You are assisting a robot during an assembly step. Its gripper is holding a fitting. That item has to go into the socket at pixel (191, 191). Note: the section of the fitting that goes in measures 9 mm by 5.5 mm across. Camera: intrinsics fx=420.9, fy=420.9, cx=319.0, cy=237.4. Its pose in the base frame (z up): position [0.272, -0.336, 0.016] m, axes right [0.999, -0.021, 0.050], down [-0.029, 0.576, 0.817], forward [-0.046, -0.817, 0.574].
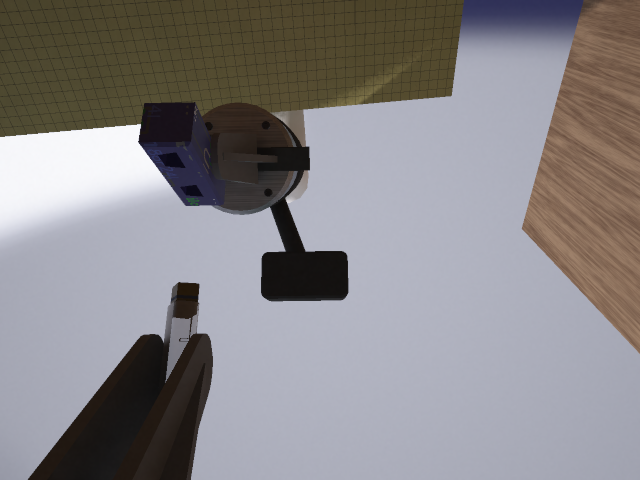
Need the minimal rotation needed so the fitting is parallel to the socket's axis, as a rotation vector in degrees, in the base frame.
[0, 0, 0]

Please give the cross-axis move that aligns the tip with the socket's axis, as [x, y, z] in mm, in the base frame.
[-12.9, -17.3, 24.9]

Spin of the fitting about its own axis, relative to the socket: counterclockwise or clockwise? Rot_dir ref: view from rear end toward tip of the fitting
Clockwise

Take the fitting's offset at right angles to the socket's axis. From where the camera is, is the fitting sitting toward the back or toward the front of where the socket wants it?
front

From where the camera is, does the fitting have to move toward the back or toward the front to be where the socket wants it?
back

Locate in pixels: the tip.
(185, 285)

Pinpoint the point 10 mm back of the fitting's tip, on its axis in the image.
(181, 321)

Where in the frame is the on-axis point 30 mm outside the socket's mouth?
(183, 266)

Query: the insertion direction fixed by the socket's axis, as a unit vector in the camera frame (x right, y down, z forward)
[-0.01, -0.94, 0.34]

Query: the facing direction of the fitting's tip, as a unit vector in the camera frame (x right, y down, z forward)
[-0.01, -0.94, 0.34]

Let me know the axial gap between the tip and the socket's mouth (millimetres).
44.8

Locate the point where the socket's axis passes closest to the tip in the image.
(179, 307)

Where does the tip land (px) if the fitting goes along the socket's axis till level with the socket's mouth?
(199, 146)
